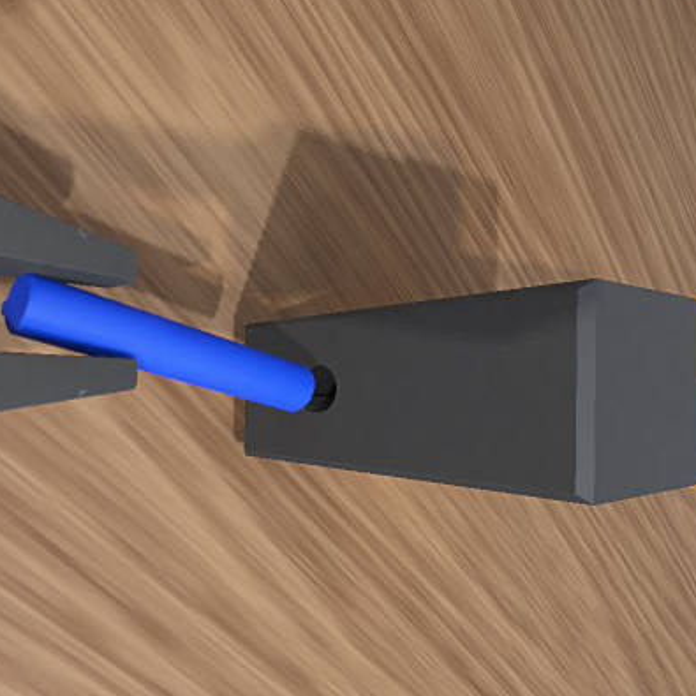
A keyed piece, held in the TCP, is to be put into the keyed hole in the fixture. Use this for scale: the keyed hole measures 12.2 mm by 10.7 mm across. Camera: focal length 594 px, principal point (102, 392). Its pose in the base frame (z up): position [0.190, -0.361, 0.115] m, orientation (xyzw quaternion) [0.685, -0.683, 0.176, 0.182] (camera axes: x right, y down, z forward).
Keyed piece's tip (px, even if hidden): (296, 388)
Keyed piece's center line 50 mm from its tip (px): (79, 321)
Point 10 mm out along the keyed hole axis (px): (282, 388)
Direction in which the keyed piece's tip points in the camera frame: [0.83, 0.20, 0.52]
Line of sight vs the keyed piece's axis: 41°
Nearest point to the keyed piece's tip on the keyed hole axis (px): (272, 388)
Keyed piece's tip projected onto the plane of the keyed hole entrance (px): (340, 388)
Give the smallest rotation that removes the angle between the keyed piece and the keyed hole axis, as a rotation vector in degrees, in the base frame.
[-3, 0, 12]
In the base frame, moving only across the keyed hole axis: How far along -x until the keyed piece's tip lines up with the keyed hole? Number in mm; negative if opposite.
0.0
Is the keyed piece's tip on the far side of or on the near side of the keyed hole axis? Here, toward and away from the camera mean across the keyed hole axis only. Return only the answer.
Near side
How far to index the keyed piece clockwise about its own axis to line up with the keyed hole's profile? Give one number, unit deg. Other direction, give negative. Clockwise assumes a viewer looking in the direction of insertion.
1
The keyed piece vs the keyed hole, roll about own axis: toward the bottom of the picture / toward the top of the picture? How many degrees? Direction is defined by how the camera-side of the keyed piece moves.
Up, 1°
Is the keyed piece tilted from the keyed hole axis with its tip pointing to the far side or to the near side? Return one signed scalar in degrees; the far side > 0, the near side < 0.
3
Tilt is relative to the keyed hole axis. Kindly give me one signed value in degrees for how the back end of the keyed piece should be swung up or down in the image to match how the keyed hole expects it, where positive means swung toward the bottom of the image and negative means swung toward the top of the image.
+12°
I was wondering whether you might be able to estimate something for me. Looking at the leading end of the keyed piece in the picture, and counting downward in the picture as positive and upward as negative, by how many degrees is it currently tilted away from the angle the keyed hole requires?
+12°
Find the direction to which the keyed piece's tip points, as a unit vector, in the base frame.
[-0.20, -0.98, -0.05]
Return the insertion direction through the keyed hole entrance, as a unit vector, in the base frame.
[0.00, -1.00, 0.00]
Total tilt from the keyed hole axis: 12°
